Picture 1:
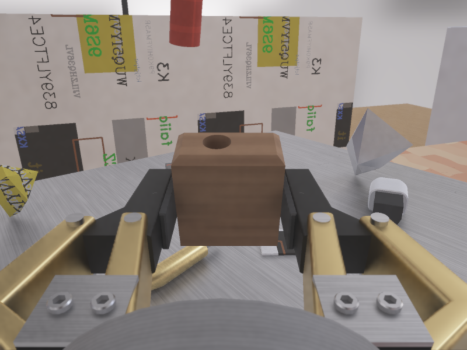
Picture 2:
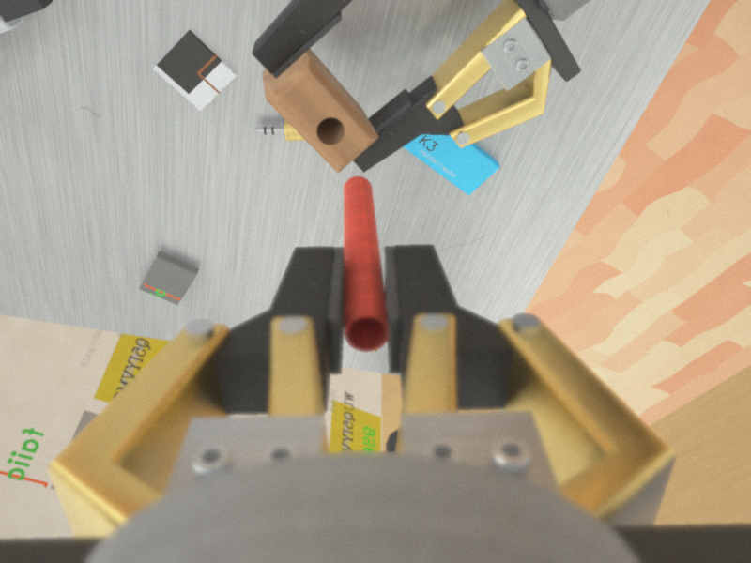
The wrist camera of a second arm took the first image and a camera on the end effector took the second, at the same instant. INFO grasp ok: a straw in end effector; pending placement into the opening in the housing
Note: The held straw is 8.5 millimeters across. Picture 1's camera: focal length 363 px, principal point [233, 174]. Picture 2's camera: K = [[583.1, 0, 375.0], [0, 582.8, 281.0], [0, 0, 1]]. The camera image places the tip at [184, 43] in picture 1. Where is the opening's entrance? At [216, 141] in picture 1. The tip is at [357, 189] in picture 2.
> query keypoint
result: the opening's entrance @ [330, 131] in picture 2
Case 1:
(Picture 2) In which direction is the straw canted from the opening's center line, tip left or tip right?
Right

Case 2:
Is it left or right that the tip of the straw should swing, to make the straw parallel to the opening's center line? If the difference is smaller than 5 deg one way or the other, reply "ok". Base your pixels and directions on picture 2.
Left

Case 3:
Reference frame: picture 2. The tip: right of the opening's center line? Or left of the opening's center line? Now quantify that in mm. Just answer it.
Right, 1.1 mm

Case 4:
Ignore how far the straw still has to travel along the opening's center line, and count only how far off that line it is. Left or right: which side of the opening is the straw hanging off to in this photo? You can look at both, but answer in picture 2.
right

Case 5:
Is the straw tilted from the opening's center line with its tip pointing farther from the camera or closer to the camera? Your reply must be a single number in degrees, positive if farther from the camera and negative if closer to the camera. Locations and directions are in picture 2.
5

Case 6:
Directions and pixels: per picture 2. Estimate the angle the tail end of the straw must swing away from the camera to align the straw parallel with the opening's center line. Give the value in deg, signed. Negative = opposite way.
5

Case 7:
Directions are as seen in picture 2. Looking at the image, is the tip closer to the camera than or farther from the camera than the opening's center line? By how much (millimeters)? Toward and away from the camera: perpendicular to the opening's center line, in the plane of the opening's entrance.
Farther, 8.4 mm

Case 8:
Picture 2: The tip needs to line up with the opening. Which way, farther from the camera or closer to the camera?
Closer
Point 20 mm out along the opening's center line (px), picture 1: [215, 82]
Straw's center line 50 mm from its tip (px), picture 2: [363, 275]
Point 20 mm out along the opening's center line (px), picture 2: [339, 153]
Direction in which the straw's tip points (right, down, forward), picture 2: [-0.05, -0.51, 0.86]
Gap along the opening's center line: 30.5 mm
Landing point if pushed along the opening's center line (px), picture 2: [342, 152]
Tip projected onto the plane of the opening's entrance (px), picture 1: [191, 138]

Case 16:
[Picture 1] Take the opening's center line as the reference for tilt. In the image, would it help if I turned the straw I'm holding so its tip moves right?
Yes
